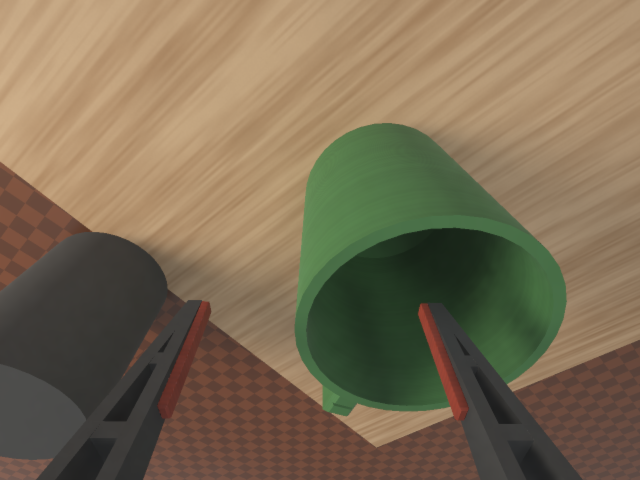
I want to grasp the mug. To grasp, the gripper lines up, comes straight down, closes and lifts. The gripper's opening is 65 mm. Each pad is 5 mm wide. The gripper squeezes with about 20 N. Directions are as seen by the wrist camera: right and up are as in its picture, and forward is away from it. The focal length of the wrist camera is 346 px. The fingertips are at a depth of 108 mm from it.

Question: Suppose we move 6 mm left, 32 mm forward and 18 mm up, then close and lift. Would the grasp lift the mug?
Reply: Yes
